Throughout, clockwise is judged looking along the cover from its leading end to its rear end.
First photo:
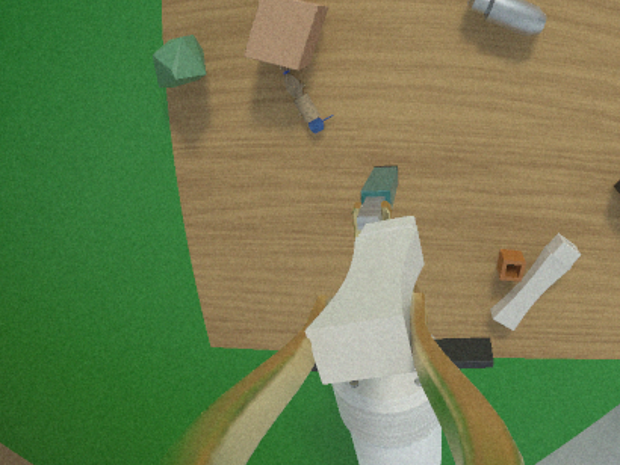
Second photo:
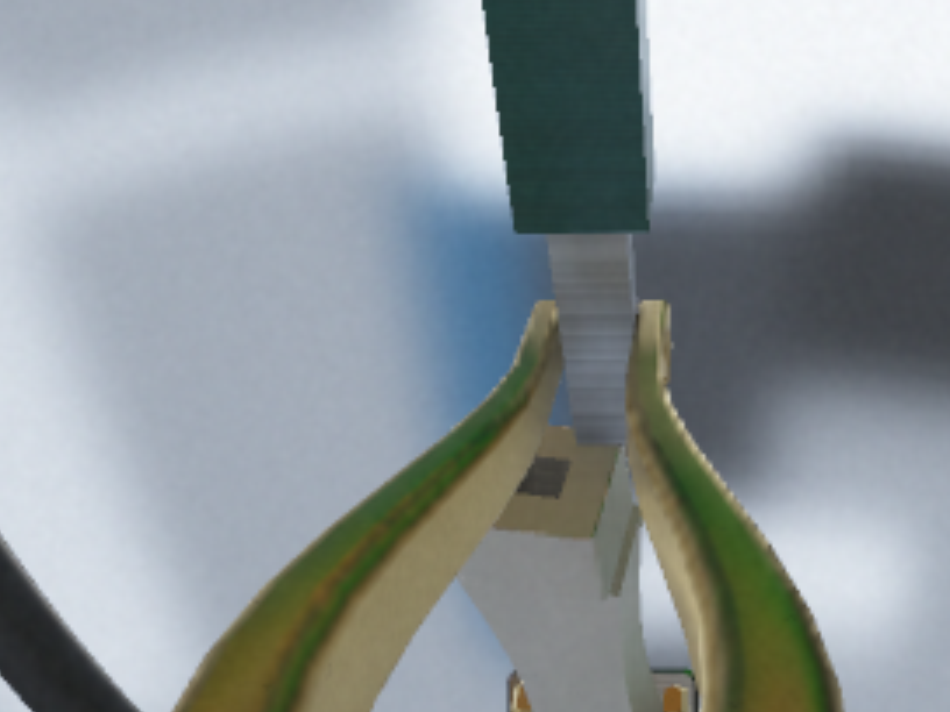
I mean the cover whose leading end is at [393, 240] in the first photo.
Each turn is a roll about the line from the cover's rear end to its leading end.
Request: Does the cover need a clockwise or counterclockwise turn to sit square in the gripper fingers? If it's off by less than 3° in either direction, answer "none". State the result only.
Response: Counterclockwise
